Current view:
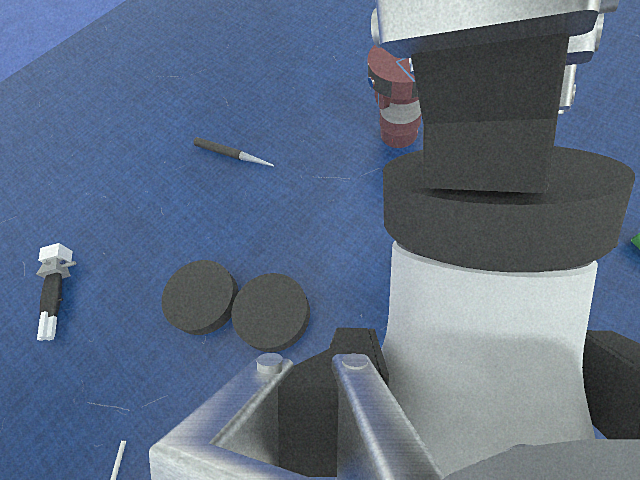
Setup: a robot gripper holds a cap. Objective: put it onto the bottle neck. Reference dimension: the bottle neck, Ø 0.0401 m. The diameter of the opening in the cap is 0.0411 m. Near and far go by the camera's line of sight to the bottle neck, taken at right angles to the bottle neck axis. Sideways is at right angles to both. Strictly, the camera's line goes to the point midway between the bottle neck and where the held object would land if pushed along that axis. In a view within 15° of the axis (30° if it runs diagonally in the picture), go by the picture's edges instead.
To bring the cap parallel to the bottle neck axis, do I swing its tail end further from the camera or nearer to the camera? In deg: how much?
Further, 15°
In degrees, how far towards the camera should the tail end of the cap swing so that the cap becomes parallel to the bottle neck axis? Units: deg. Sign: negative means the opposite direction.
-15
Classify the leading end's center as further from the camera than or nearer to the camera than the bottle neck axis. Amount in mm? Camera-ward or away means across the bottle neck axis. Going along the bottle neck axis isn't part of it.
0.0 mm
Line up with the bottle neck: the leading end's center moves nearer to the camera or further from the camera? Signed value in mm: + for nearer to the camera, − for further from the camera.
0.0
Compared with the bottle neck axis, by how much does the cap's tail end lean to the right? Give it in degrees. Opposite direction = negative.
0
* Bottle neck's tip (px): (485, 246)
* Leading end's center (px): (488, 220)
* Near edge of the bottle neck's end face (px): (483, 268)
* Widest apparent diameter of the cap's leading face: 234 px
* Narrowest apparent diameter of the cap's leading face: 83 px
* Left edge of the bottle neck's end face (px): (398, 237)
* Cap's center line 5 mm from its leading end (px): (490, 198)
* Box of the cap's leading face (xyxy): [383, 188, 616, 273]
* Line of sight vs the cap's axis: 68°
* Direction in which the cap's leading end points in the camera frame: [0.09, 0.90, 0.43]
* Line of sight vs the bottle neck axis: 79°
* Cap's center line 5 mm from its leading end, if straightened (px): (490, 197)
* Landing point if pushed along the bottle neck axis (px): (485, 246)
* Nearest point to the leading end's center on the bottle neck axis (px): (488, 220)
